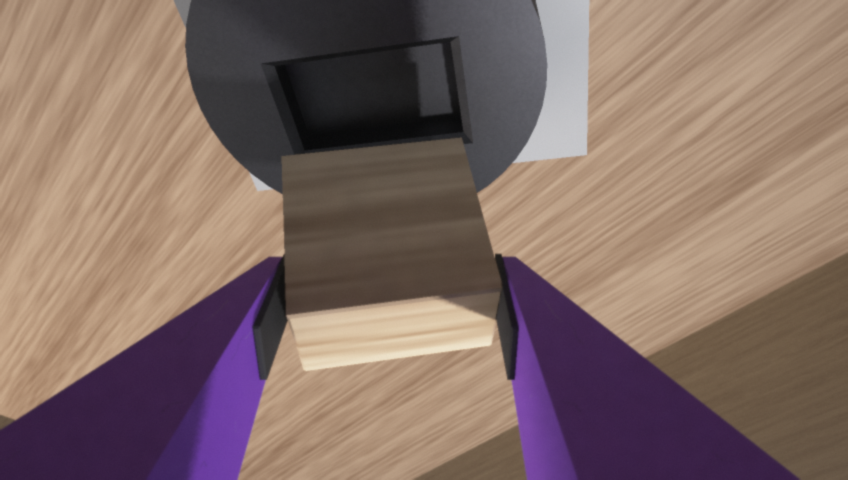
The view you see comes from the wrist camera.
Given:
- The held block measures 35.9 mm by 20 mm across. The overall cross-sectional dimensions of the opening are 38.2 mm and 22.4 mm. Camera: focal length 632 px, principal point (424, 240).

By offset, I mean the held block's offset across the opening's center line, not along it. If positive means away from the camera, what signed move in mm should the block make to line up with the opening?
-7.8 mm
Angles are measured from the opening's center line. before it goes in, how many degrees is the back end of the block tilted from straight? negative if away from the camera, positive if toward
-7°
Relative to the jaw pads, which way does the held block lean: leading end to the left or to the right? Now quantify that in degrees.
left, 9°
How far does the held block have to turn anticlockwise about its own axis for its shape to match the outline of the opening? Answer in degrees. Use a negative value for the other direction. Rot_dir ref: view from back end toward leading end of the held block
9
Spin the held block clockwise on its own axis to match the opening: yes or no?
no
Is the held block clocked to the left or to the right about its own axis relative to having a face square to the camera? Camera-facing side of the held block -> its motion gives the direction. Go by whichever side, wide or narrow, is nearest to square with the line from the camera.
right
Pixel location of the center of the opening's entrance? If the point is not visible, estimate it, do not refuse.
(371, 105)
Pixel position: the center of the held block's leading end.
(375, 179)
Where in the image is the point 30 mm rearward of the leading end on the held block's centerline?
(393, 298)
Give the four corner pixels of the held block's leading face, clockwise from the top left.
(284, 155), (458, 137), (454, 199), (298, 217)
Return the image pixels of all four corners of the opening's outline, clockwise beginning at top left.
(272, 70), (450, 46), (463, 137), (303, 155)
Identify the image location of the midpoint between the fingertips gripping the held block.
(393, 276)
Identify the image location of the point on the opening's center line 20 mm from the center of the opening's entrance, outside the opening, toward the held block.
(361, 159)
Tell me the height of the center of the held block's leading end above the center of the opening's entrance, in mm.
15.8 mm
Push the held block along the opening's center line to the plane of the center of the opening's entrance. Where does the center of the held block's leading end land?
(381, 136)
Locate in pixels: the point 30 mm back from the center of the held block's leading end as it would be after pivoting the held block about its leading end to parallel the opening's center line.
(359, 284)
